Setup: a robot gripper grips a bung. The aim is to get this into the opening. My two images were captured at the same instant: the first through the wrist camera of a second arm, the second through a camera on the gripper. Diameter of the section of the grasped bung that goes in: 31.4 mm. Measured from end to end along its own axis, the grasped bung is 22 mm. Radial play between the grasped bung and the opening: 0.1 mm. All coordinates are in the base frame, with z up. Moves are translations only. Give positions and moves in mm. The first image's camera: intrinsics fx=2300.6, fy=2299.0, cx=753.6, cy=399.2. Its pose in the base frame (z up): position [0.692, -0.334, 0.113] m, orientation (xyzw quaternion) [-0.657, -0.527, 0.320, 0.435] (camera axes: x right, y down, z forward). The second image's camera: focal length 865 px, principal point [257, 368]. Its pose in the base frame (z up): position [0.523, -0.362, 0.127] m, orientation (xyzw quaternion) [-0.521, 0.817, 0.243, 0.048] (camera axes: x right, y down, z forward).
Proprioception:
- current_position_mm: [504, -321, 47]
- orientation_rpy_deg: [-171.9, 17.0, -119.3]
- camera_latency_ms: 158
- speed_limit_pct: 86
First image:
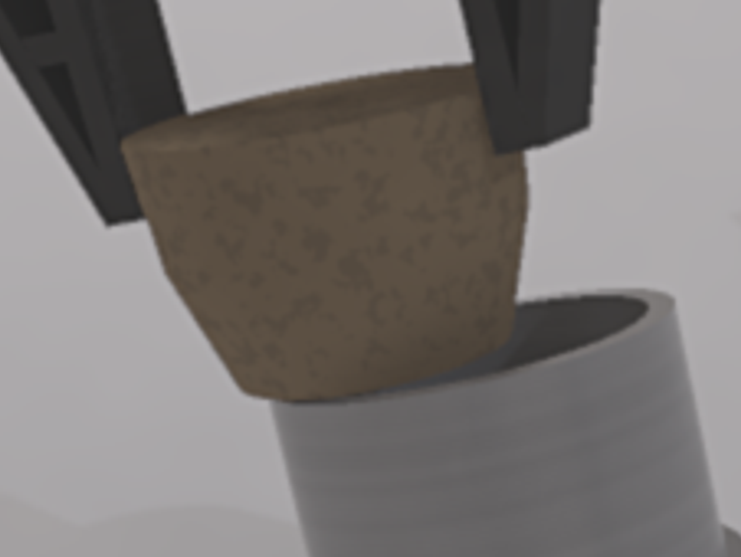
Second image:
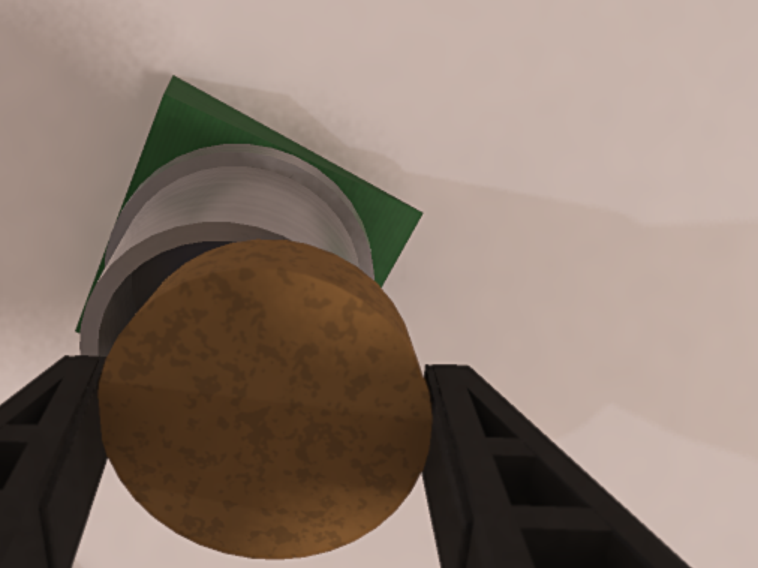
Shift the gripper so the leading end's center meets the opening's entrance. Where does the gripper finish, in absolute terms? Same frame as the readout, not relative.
[504, -313, 48]
